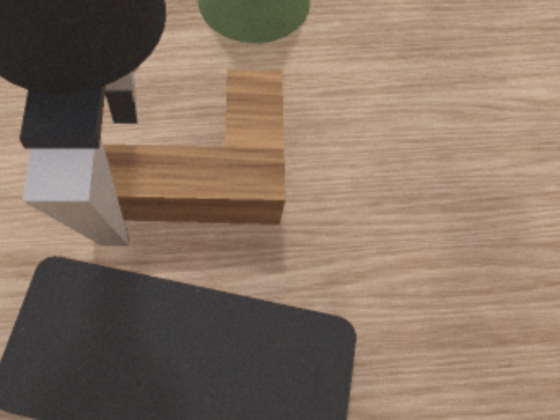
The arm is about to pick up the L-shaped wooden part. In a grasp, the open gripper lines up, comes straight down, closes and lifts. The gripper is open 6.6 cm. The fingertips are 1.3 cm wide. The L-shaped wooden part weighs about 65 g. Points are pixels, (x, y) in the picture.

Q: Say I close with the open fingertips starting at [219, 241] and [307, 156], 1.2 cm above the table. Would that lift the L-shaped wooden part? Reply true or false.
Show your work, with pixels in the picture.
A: Way in: clear.
The fingers overlap it by 1.5 cm from their tips.
They meet a corner or a slope.
That's too steep for friction to hold.
Answer: false
